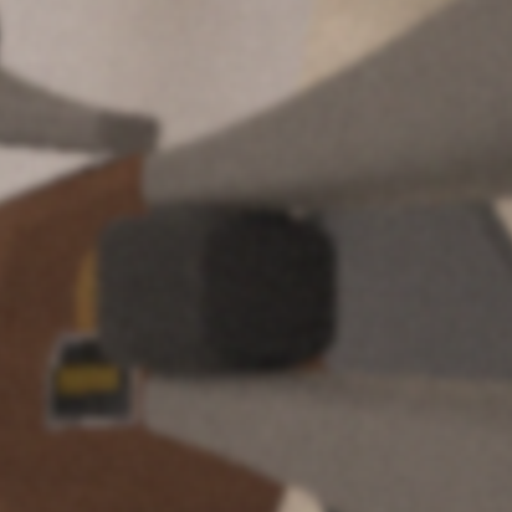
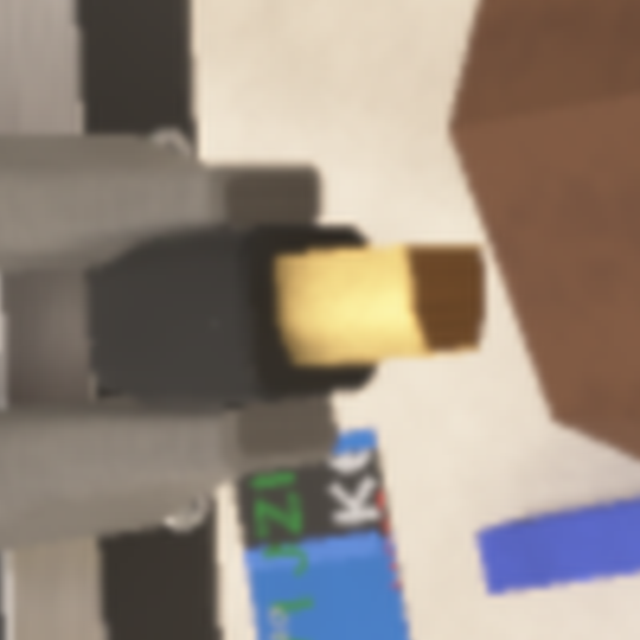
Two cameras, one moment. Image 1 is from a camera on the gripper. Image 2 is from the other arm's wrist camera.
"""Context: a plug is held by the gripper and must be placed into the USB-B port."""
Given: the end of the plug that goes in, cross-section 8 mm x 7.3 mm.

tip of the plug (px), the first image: (118, 290)
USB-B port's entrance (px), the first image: (91, 379)
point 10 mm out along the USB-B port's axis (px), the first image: (136, 386)
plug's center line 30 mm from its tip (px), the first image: (271, 292)
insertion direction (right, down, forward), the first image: [-0.46, -0.01, 0.89]
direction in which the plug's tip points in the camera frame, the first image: [-0.37, -0.01, 0.93]
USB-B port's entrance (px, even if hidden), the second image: (608, 143)
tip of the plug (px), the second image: (451, 298)
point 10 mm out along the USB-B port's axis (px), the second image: (493, 162)
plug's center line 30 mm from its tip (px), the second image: (145, 324)
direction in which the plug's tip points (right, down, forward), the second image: [0.83, -0.12, -0.54]
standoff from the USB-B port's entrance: 12.0 mm
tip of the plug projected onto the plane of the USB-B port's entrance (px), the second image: (590, 285)
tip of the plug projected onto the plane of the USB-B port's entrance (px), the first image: (66, 290)
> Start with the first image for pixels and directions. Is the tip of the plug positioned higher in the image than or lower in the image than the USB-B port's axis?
higher
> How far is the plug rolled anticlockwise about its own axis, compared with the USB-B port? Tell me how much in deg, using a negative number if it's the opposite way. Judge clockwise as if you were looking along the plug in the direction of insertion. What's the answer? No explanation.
0
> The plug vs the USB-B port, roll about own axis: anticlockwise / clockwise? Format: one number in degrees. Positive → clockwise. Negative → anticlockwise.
0
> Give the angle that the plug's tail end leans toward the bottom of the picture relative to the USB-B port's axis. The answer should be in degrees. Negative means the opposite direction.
1
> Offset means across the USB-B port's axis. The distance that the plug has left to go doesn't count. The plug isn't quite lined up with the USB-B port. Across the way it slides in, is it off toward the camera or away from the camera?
toward
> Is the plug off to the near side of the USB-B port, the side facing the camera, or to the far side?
near
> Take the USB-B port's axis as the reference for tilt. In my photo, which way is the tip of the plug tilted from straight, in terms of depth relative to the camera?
Away from the camera
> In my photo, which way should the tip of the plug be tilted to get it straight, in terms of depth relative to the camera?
Toward the camera
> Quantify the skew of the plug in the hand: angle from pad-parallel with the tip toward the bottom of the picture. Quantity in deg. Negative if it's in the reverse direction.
0
